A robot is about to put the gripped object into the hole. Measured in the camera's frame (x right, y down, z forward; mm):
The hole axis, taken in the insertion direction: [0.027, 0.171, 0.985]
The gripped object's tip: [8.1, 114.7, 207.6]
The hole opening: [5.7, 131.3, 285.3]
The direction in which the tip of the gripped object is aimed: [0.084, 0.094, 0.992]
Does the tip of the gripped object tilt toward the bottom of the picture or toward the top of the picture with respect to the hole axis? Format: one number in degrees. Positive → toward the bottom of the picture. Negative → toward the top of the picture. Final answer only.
-4
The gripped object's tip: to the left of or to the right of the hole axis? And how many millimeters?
Right, 4 mm
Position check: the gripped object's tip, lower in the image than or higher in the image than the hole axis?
Higher
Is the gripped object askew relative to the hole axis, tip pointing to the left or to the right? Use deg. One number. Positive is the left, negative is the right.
-3
